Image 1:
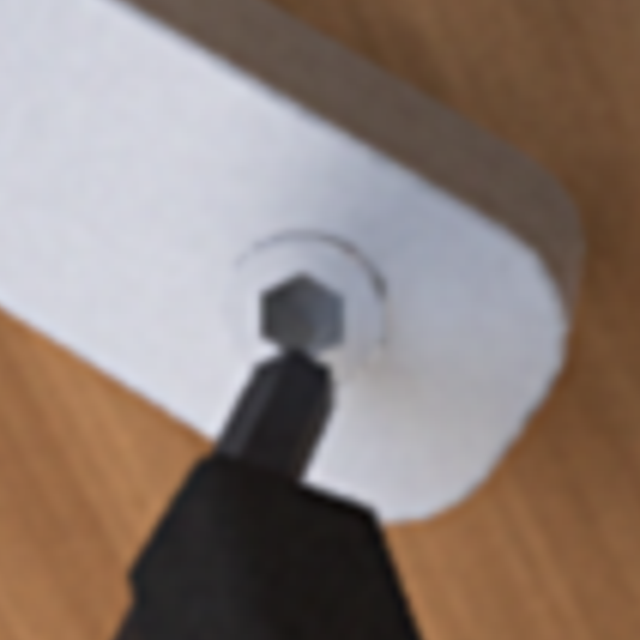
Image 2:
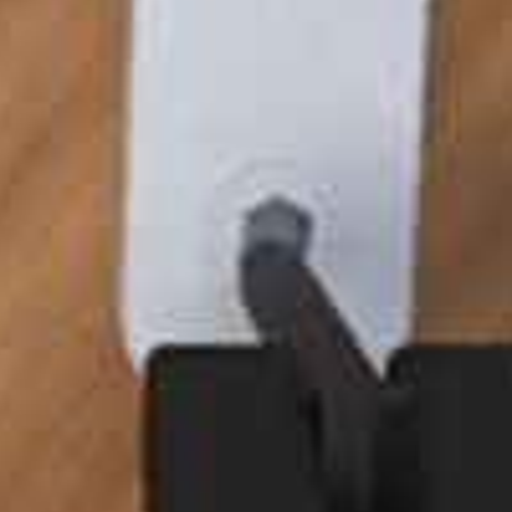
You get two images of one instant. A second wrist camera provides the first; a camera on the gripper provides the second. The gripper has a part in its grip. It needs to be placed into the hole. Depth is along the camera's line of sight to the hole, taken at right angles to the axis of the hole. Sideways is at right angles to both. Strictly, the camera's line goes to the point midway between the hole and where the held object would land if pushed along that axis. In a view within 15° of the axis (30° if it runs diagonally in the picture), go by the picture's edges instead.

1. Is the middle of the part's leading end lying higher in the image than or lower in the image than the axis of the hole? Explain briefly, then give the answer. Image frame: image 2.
Leading end at (268, 271), hole at (276, 233)
Gap along the axis ≈ 8.3 mm
Pushed straight in, it lands at (258, 254)
Its miss has a component of 20.5 px down in the image
Scale that way ≈ 10.07 px/mm
Offset = 20.5 / 10.07 = 2.0 mm
So: lower
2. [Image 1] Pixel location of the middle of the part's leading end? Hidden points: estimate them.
(295, 385)
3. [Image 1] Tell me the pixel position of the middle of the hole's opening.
(302, 317)
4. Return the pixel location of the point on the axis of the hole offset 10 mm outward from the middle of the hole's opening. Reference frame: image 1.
(278, 361)
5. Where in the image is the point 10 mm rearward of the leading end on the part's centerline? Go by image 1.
(271, 436)
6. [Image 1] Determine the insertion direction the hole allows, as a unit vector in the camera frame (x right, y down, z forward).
[0.36, -0.33, 0.87]
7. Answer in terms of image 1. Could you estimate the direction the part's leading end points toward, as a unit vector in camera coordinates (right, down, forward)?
[0.36, -0.34, 0.87]
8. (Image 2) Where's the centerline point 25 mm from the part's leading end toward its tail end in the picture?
(305, 338)
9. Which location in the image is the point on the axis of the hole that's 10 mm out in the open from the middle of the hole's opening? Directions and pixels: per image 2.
(290, 253)
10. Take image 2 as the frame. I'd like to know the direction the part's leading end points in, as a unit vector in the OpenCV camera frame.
[0.01, -0.13, 0.99]
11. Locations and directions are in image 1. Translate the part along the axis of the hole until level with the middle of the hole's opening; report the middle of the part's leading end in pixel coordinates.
(314, 347)
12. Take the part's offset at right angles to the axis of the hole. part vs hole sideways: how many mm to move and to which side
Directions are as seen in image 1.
1.9 mm, left
